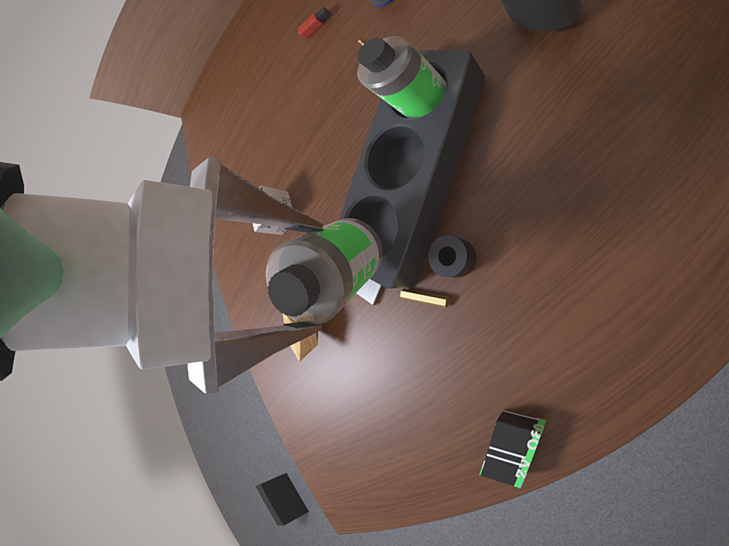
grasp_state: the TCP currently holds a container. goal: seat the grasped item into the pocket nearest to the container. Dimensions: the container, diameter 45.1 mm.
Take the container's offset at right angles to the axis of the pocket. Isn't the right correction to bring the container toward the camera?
No
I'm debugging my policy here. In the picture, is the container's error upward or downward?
Downward
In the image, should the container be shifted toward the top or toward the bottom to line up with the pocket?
Toward the top
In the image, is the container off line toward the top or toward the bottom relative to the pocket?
Toward the bottom
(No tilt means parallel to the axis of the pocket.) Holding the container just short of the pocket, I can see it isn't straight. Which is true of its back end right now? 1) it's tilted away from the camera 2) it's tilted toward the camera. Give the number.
2
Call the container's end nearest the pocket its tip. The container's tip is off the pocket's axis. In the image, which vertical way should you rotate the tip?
Down
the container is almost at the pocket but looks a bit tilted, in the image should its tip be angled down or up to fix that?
its tip should be angled down.
